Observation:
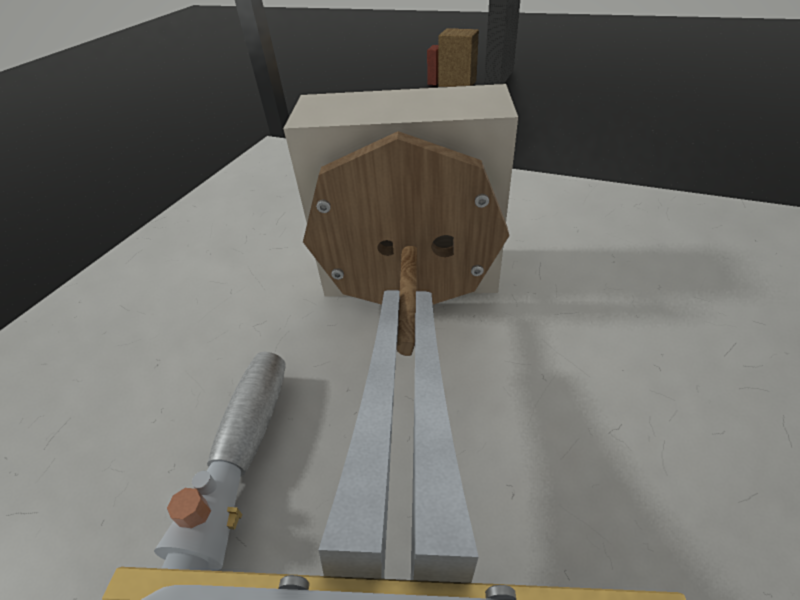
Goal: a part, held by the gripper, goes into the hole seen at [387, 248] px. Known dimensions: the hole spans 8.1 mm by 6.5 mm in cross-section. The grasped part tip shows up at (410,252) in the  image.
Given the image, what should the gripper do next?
Twist the part 15 deg counterclockwise, as seen from its back end. Shift the part 9.6 mm left and 1.4 mm farther from the camera. Then slide it straight in.

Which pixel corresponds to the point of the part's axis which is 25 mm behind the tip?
(409,294)

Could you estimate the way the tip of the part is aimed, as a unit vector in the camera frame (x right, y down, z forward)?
[0.04, -0.69, 0.72]

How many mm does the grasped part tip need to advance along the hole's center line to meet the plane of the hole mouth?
3.7 mm

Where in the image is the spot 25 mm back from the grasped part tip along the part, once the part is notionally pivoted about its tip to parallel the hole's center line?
(409,294)

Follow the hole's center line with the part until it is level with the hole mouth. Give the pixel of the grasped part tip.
(410,246)
